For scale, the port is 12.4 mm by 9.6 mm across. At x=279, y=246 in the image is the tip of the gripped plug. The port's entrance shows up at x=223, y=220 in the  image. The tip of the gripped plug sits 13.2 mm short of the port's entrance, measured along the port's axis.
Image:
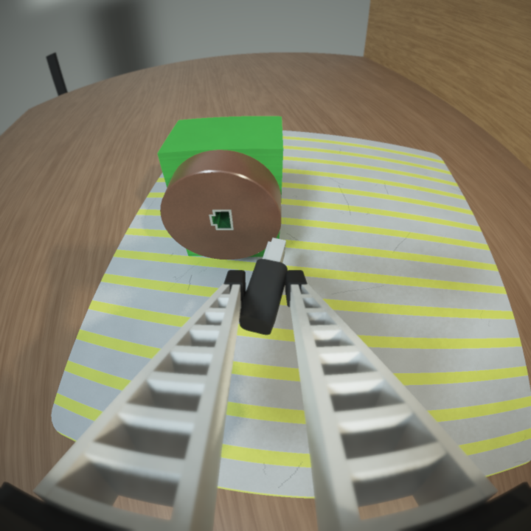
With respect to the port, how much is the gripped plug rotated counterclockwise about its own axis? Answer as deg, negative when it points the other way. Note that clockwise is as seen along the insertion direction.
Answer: 0
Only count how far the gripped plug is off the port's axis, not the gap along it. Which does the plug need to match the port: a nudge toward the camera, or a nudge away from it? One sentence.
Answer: It needs a nudge toward the camera.
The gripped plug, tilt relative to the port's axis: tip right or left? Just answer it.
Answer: Right
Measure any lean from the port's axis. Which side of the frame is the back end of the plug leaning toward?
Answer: Left
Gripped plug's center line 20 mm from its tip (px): x=269, y=278
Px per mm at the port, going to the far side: 1.4
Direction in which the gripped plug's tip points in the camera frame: [0.25, -0.77, 0.58]
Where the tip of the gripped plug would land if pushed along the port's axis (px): x=278, y=227
